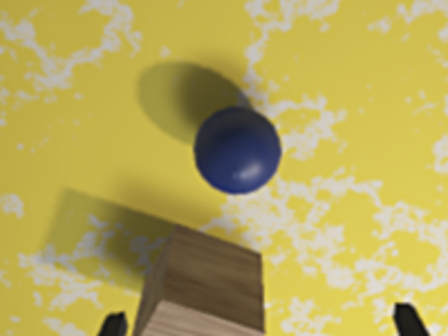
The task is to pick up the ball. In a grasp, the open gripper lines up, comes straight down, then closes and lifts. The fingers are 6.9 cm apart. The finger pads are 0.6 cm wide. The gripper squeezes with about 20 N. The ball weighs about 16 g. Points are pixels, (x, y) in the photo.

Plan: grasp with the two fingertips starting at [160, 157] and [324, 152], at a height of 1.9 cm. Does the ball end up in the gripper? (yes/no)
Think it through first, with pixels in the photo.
Way in: clear.
The fingers overlap it by 1.8 cm from their tips.
Width at the pads: 3.6 cm
Once gripped, the pads press on it about 10° from head-on.
Weight: about 16 g
Center of mass: [237, 150], 0.2 cm horizontally from the middle of where it's gripped
The pads can hold that.
Answer: yes
